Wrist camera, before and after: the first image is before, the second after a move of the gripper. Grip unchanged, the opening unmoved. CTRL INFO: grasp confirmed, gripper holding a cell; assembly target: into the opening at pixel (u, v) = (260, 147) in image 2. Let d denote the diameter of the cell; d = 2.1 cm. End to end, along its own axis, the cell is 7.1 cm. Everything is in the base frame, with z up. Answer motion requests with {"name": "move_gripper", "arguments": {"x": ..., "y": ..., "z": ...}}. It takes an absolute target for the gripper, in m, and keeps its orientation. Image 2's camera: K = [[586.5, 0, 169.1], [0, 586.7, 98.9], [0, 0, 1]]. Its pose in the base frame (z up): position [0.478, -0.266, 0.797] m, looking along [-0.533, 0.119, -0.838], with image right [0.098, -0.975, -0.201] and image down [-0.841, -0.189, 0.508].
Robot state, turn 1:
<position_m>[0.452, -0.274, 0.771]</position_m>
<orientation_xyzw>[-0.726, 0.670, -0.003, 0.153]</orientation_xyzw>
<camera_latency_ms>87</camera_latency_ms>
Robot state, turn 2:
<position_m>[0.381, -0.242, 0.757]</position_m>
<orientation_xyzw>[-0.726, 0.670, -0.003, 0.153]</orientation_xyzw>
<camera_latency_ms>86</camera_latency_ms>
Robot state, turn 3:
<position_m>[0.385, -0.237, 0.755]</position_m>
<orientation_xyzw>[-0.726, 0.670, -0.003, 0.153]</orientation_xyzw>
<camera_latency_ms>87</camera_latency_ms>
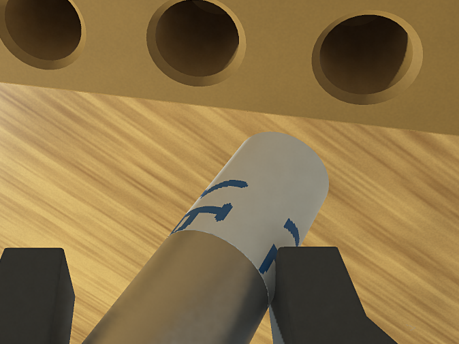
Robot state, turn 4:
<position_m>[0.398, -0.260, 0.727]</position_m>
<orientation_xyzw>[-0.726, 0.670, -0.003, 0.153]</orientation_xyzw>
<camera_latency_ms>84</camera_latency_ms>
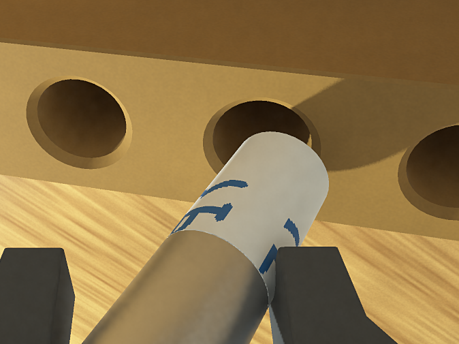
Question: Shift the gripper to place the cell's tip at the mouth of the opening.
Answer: {"name": "move_gripper", "arguments": {"x": 0.399, "y": -0.255, "z": 0.721}}

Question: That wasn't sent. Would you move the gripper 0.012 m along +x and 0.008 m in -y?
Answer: {"name": "move_gripper", "arguments": {"x": 0.410, "y": -0.268, "z": 0.727}}
